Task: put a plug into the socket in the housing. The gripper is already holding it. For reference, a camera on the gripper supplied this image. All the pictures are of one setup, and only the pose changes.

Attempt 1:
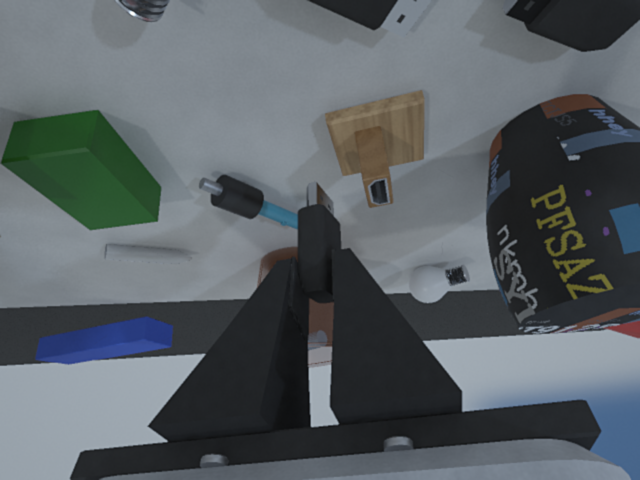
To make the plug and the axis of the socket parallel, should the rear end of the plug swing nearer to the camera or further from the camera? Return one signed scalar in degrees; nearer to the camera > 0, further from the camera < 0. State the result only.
0.6
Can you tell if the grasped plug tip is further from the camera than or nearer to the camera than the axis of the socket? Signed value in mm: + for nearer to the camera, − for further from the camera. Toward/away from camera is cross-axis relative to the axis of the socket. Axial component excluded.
7.1
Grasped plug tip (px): [319, 193]
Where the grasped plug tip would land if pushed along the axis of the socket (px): [318, 190]

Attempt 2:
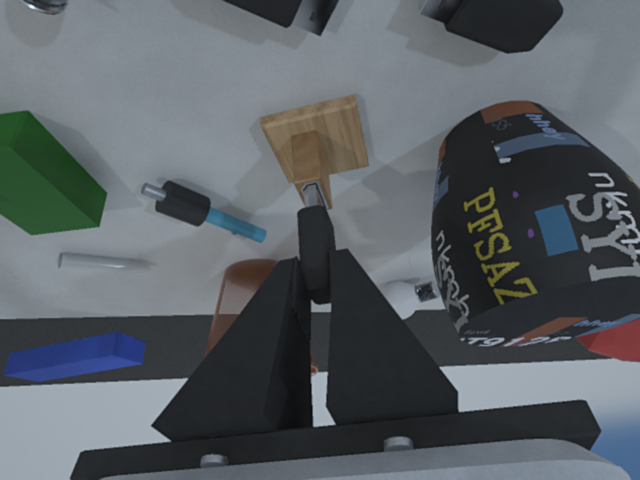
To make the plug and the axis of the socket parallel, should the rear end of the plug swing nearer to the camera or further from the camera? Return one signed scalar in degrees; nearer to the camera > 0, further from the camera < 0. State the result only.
0.0
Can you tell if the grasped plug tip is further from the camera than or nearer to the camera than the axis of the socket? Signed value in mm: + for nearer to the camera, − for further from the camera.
0.0
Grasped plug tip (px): [314, 197]
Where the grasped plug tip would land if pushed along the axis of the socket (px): [314, 197]

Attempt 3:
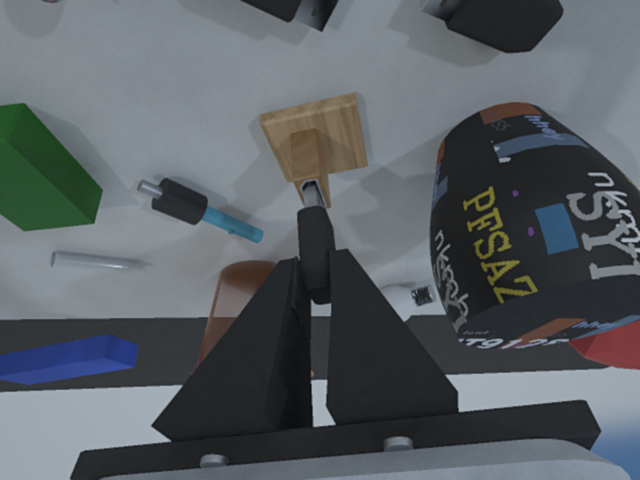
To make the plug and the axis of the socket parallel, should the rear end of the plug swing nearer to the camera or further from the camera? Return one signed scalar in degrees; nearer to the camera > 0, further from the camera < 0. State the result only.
-0.1
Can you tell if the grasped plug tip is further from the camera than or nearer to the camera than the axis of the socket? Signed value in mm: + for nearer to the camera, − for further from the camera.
-1.6
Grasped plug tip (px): [313, 198]
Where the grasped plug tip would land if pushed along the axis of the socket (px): [313, 198]

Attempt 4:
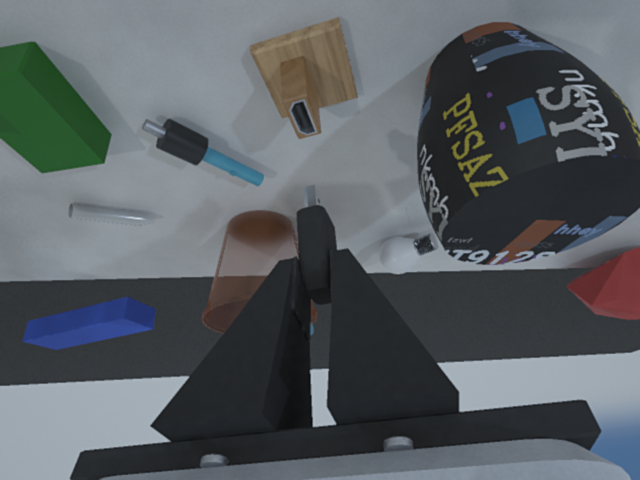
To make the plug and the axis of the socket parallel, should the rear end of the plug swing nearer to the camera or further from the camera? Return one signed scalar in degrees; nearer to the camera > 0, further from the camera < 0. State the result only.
0.0
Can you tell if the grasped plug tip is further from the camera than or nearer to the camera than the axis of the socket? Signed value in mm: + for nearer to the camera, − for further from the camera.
-7.9
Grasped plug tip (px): [314, 197]
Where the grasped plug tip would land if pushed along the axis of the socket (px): [309, 135]

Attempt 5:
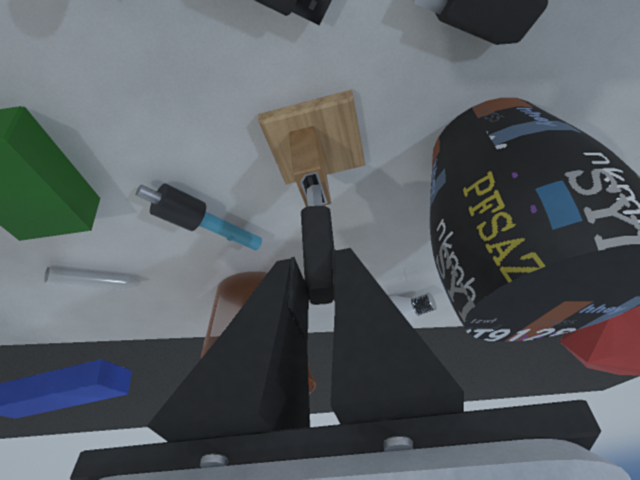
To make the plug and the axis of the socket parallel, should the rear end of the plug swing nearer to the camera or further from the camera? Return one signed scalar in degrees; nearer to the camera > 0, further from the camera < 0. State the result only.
5.2
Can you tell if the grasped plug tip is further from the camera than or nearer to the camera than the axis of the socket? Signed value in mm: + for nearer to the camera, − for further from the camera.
-1.6
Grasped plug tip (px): [313, 197]
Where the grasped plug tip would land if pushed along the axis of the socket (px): [313, 193]

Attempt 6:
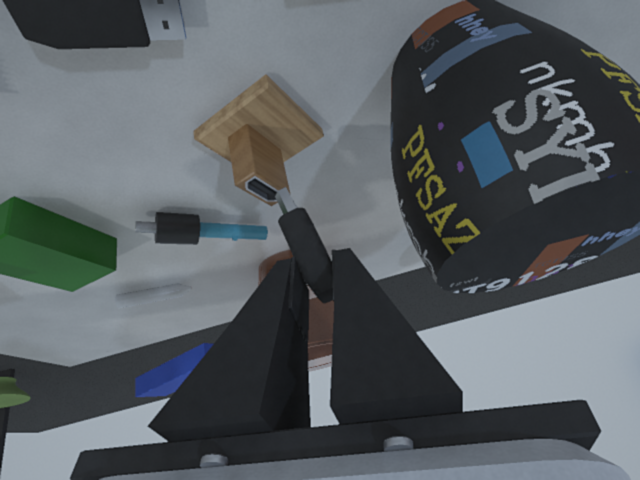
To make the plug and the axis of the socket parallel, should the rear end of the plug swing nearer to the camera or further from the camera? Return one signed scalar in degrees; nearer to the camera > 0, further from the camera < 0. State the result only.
2.7
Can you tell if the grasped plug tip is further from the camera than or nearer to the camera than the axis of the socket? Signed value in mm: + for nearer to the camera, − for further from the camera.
-0.8
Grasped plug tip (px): [285, 199]
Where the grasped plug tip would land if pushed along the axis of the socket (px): [283, 188]

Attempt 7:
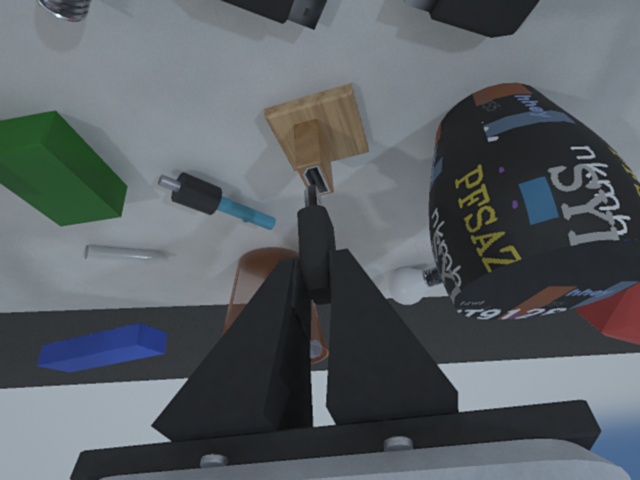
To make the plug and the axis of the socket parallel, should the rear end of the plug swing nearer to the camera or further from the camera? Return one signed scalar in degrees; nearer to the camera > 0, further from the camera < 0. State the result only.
0.0
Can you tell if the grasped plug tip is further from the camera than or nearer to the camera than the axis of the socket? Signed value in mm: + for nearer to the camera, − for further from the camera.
5.1
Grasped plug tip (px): [314, 197]
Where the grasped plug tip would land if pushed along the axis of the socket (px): [312, 172]

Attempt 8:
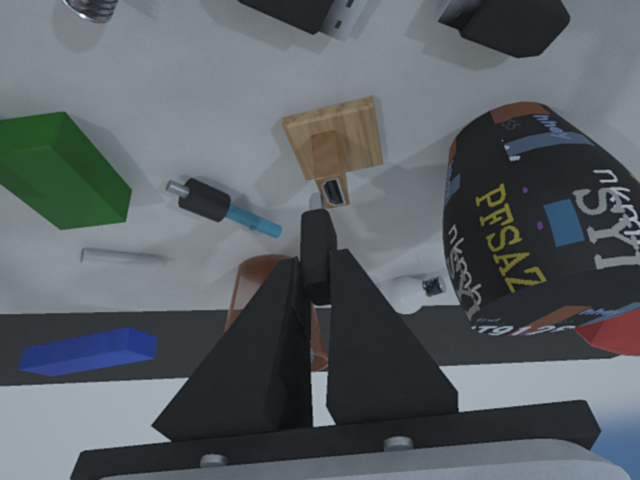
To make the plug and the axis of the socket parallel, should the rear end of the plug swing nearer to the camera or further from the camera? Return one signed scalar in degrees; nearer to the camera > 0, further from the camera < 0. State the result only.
-10.4
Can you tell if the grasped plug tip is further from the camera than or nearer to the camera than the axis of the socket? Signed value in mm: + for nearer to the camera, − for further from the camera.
1.0
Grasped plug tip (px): [319, 206]
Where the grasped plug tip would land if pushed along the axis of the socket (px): [317, 193]
